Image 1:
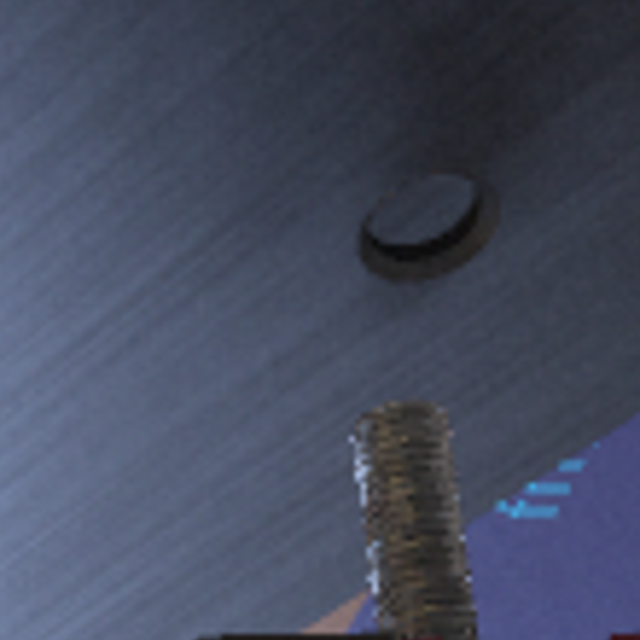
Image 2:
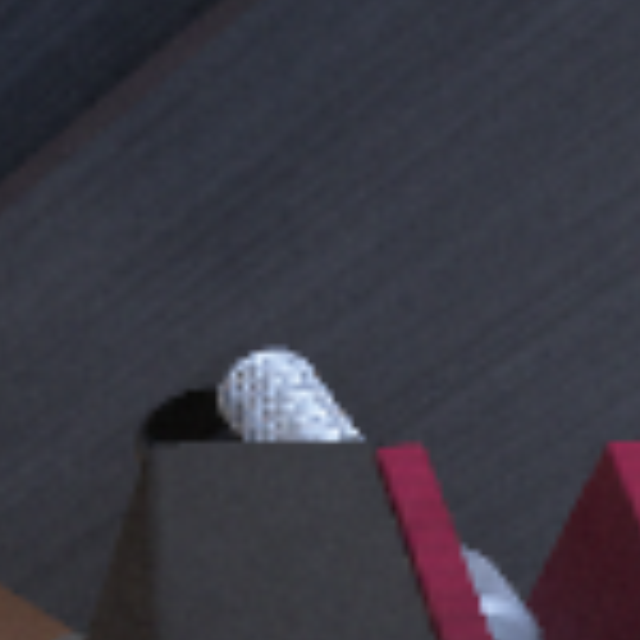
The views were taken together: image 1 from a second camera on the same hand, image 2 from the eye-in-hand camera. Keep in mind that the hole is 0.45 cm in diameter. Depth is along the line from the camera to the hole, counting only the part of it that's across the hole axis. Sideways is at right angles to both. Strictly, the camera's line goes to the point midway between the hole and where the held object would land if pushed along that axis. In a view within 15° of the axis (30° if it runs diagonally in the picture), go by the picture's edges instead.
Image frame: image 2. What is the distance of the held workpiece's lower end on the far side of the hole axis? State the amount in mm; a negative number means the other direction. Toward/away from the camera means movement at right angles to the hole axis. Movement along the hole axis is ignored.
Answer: -6

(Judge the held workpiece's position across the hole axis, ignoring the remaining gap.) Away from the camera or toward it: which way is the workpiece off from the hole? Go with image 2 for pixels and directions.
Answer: toward

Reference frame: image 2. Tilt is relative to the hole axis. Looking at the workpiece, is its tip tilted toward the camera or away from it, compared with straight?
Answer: away
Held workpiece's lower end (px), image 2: (264, 388)
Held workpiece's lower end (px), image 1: (399, 423)
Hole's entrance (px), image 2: (198, 435)
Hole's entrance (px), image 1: (428, 227)
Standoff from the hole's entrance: 4 mm
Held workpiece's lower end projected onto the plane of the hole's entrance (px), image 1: (375, 354)
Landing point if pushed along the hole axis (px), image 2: (240, 318)
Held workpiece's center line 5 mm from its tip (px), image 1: (412, 522)

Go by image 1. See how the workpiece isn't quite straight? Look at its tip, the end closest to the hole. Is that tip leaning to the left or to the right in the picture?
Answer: Right

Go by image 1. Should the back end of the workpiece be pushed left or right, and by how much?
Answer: Right, 9°
